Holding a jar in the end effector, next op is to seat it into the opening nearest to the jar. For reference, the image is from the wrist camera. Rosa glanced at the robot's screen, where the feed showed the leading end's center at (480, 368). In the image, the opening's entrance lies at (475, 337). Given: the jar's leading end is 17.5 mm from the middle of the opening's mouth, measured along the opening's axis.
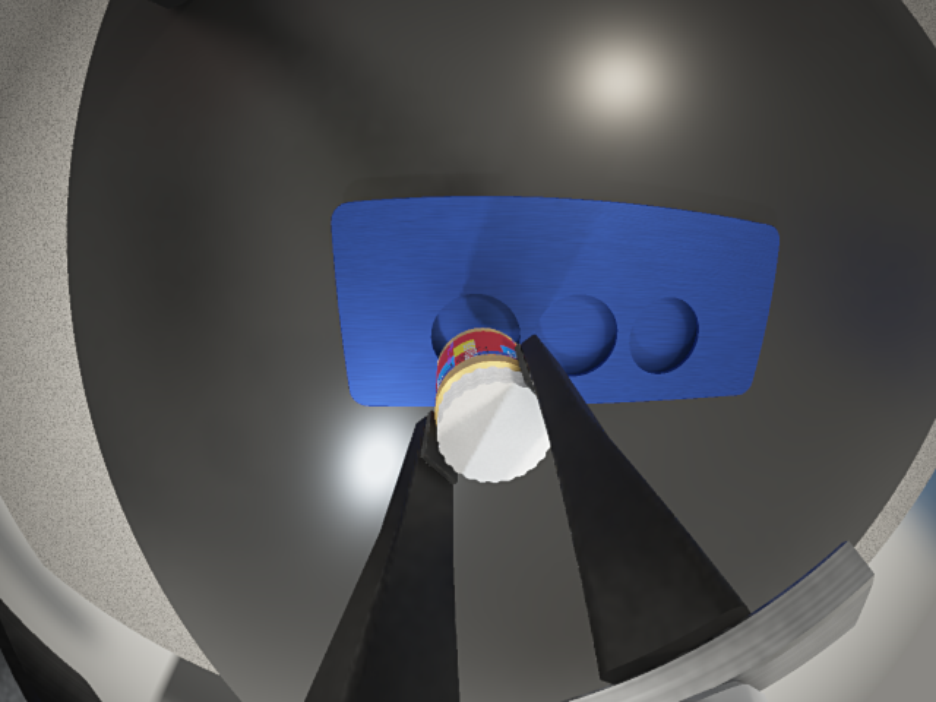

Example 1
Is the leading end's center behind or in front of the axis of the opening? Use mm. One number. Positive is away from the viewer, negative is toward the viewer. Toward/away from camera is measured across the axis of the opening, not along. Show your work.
Leading end at (480, 368), opening at (475, 337)
Gap along the axis ≈ 17.5 mm
Pushed straight in, it lands at (479, 353)
Its miss has a component of 15.7 px away from the viewer
Scale that way ≈ 2.02 px/mm
Offset = 15.7 / 2.02 = 7.8 mm
So: 7.8

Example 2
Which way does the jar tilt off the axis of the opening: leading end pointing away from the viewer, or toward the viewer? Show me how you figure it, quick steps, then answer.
If it were straight, the jar would be seen about 25° from end-on
It's seen about 22° from end-on
Its rear end leans 25 - 22 = 3° toward the viewer, so its leading end points away from the viewer
So: away

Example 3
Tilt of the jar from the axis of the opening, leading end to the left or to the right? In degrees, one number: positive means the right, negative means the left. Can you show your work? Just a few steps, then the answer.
Leading end at (480, 368)
50 mm back along its center line: (494, 428)
If it were straight, that would be at (485, 435)
The difference has a component of 10.0 px to the right
At about 3.25 px/mm, that's 10.0 / 3.25 = 3.1 mm
Its rear end leans asin(3.1 / 50) = 4° that way, so its leading end points to the left
So: -4

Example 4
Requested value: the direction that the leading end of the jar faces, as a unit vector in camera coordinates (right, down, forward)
[-0.06, -0.32, 0.95]
